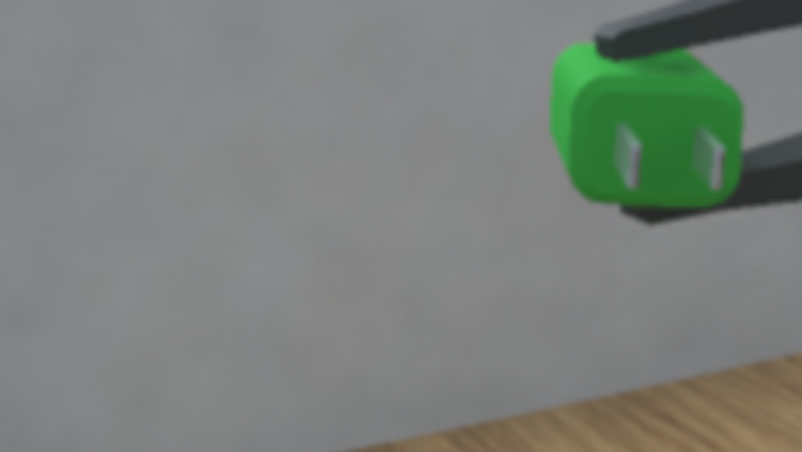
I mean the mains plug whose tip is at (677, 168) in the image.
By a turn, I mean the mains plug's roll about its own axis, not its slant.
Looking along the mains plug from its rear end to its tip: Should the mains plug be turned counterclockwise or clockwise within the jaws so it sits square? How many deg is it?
12 deg clockwise
